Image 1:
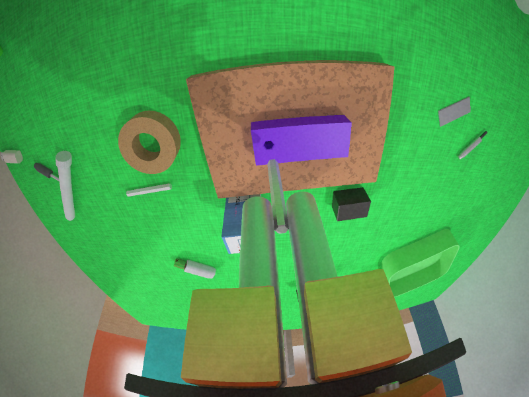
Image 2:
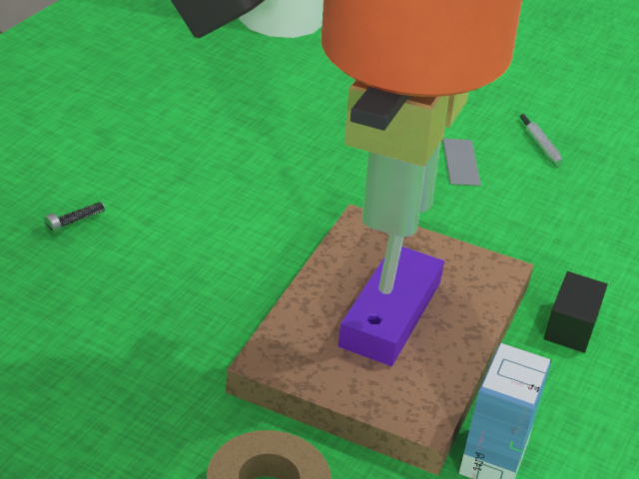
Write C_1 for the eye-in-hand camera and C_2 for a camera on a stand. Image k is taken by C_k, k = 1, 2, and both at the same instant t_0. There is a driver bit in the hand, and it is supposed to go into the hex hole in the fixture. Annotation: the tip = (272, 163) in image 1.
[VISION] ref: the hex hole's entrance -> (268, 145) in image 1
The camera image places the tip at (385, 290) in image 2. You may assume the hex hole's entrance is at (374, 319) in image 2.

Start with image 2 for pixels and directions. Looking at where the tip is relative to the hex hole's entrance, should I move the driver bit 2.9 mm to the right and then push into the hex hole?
No. That move goes the wrong way. Swing the driver bit's back end 2° to the left, pivoting on its tip. Move the driver bit 2.9 mm to the left. Then push it straight in.
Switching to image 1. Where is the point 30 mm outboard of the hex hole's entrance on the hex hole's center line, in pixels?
(272, 170)
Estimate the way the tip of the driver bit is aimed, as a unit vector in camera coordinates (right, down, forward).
[-0.05, -0.68, 0.73]
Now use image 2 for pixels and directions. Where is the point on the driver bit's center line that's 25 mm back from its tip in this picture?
(394, 247)
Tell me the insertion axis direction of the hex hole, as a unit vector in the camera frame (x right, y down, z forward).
[-0.08, 0.78, 0.62]
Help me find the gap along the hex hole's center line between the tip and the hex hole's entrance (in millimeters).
18.0 mm
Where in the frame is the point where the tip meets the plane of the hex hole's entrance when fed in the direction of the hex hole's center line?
(380, 319)
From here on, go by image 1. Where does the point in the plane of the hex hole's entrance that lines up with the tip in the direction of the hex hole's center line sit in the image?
(270, 148)
